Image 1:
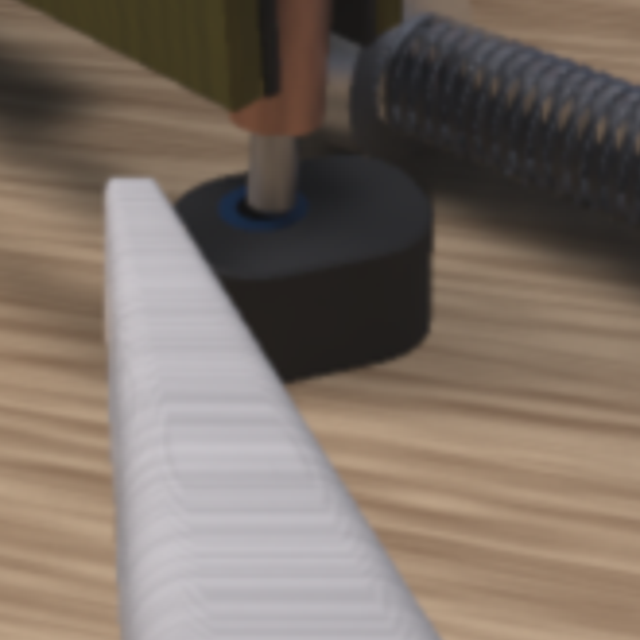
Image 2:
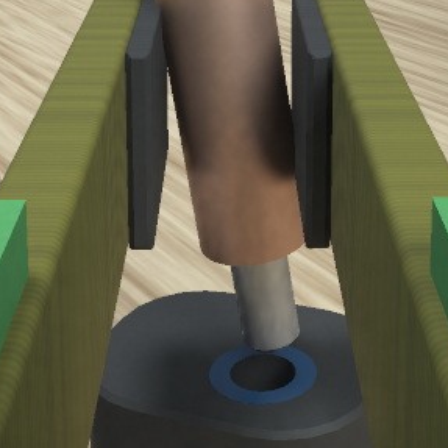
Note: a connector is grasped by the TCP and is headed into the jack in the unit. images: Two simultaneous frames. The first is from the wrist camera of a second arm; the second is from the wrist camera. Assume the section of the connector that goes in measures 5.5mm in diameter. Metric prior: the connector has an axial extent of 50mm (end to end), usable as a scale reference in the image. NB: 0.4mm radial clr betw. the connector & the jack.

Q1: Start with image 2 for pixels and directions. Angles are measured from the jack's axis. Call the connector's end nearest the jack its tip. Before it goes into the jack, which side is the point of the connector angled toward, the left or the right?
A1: It's angled toward the right.
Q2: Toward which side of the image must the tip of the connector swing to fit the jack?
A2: Left
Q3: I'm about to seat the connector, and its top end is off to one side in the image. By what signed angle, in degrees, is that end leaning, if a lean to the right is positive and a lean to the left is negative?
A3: -7°
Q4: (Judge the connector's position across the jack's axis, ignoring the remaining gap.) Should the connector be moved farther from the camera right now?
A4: No
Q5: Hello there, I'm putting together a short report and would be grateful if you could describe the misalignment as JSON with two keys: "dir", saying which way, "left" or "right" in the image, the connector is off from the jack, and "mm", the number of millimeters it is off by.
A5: {"dir": "right", "mm": 1.0}
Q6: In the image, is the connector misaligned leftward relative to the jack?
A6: No
